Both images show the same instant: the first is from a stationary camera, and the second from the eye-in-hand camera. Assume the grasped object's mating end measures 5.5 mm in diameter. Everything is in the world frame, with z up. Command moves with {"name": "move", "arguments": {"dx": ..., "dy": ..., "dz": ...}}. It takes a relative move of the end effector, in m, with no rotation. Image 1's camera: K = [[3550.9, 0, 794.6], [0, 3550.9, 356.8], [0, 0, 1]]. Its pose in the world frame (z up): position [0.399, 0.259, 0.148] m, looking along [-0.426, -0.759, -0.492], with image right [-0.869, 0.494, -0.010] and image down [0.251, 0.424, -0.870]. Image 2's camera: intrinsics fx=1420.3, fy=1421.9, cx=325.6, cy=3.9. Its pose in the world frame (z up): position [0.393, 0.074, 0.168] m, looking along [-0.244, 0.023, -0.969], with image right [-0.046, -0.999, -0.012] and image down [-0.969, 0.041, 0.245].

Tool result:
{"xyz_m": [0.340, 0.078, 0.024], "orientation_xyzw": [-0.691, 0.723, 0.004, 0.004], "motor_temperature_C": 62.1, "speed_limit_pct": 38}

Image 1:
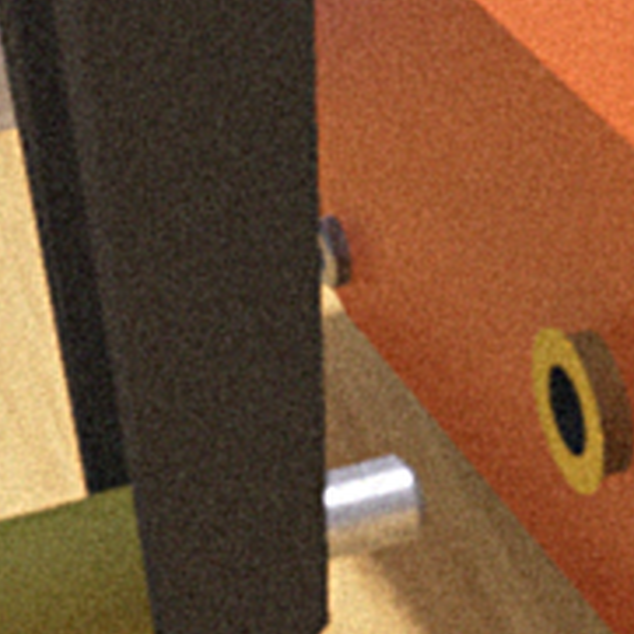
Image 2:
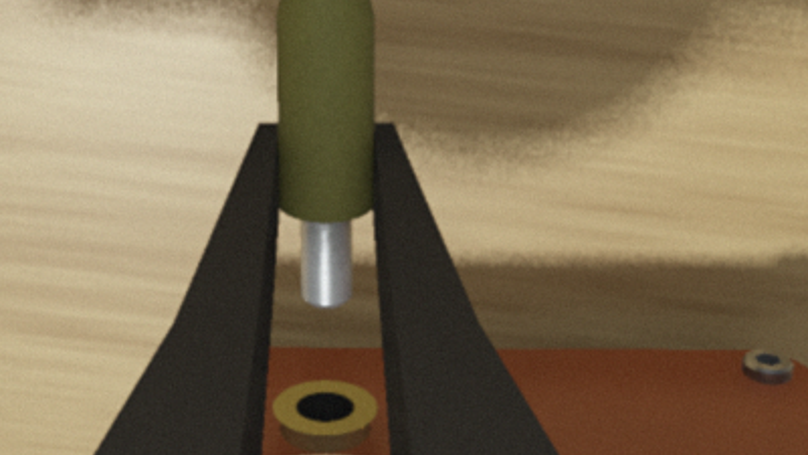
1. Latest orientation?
[-0.691, 0.723, 0.004, 0.004]
